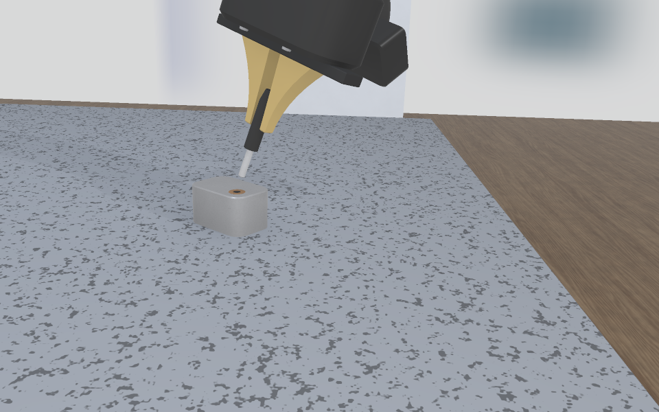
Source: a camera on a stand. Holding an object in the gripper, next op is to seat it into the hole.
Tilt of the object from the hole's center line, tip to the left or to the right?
Left

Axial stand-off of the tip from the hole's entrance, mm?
8.5 mm

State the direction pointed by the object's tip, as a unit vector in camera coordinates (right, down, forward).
[-0.35, 0.89, 0.30]

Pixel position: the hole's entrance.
(236, 191)

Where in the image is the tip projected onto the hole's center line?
(236, 177)

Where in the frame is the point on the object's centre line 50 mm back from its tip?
(268, 97)

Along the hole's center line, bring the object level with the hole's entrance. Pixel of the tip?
(241, 190)

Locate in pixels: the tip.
(241, 176)
